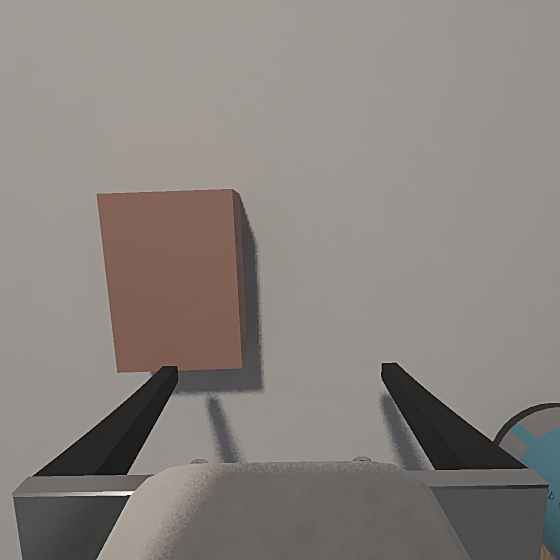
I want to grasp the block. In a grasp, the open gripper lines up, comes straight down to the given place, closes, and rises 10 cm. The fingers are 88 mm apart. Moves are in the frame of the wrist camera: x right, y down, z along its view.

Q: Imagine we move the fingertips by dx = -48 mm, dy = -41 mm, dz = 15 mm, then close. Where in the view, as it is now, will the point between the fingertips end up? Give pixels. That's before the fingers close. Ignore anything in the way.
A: (178, 278)

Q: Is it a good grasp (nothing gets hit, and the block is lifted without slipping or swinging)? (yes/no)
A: yes

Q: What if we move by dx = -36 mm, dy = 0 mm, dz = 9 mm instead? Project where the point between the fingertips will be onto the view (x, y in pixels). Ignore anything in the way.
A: (201, 366)

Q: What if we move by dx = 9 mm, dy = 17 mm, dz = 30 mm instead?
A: (297, 390)

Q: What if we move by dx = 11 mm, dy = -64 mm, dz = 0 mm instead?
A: (304, 224)

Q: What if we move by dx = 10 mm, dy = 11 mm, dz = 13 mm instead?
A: (300, 388)

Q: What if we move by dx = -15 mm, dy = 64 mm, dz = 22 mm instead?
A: (248, 490)

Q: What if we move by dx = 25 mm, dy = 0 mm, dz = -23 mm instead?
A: (348, 386)

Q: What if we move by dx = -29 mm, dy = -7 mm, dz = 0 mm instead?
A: (211, 354)
